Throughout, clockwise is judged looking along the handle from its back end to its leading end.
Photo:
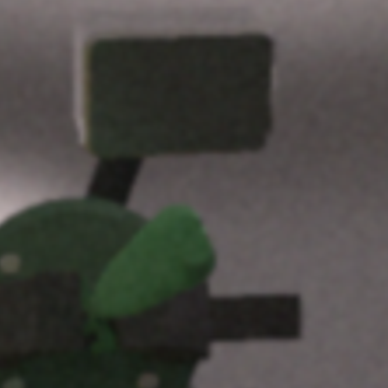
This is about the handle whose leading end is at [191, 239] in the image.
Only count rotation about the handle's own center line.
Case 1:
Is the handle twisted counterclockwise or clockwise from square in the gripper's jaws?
clockwise
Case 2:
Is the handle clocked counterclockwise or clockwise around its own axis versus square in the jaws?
clockwise
